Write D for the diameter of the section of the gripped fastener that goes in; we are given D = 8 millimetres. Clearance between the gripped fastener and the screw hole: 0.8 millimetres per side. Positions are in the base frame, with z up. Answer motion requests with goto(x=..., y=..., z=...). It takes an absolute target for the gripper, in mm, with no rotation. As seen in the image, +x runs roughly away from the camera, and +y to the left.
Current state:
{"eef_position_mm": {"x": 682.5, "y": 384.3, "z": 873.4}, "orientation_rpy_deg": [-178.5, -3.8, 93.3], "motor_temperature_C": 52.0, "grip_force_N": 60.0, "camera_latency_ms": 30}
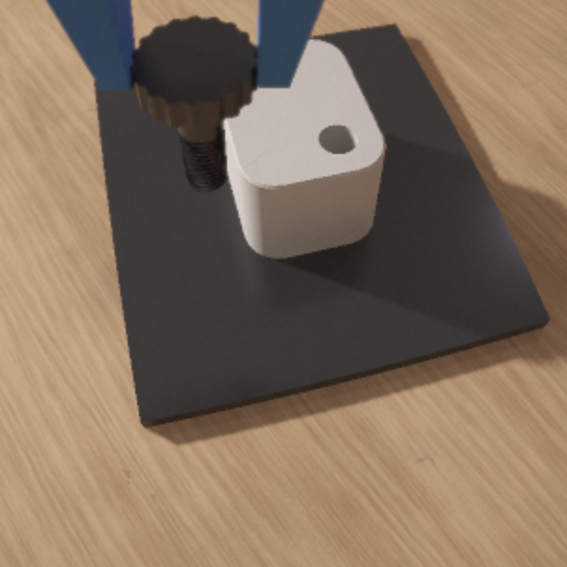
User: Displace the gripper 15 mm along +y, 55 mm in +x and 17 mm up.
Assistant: goto(x=737.5, y=399.3, z=890.4)
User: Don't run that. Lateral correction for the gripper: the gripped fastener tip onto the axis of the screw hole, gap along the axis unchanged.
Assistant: goto(x=714.3, y=357.9, z=873.4)
